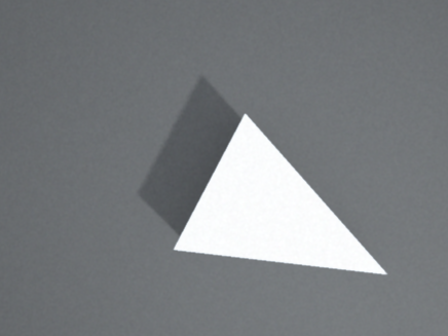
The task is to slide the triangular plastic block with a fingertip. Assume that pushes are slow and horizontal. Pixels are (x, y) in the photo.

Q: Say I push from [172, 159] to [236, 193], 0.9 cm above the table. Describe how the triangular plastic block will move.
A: It slides along with almost no turn.
